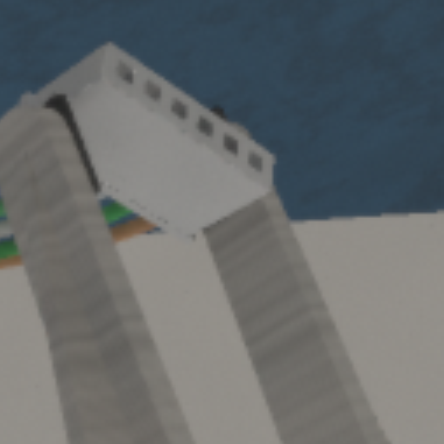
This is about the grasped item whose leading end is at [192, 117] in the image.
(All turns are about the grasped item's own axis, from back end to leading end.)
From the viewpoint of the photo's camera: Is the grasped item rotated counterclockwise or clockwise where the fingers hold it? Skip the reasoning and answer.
Clockwise
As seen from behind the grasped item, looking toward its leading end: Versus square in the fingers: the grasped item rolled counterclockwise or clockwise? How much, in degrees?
30 degrees counterclockwise
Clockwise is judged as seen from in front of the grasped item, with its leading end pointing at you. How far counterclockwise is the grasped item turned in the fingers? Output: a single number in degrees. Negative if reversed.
-30
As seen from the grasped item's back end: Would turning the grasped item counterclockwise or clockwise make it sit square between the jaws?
Clockwise
